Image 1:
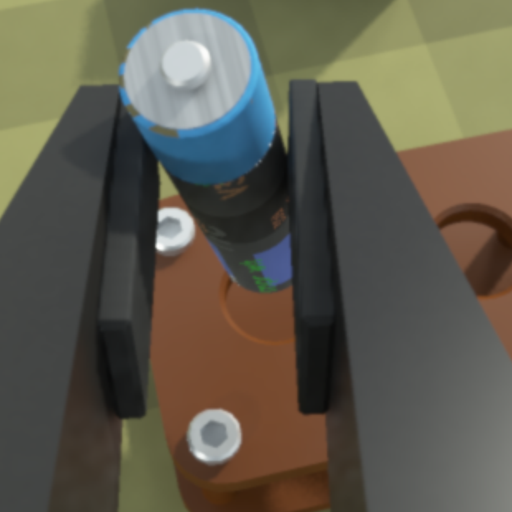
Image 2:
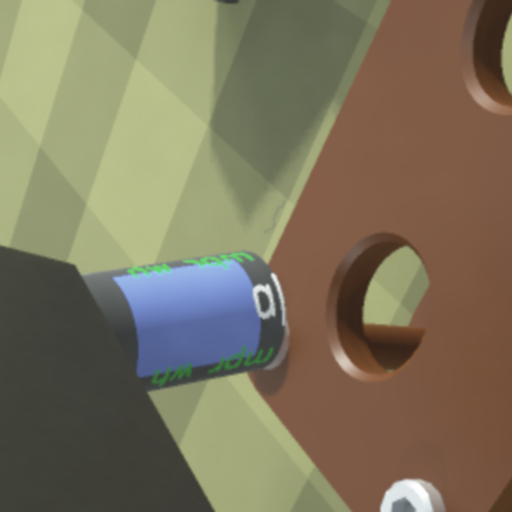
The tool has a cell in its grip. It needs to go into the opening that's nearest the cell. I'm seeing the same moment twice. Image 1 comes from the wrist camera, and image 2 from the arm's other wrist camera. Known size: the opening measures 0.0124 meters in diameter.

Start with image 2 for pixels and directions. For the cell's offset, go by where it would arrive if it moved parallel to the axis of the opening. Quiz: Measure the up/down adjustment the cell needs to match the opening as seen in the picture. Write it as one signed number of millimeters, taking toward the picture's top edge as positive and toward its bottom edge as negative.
+1 mm

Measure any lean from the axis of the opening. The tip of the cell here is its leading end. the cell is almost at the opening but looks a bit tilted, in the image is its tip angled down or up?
its tip is angled up.

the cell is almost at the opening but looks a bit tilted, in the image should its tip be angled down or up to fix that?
its tip should be angled down.
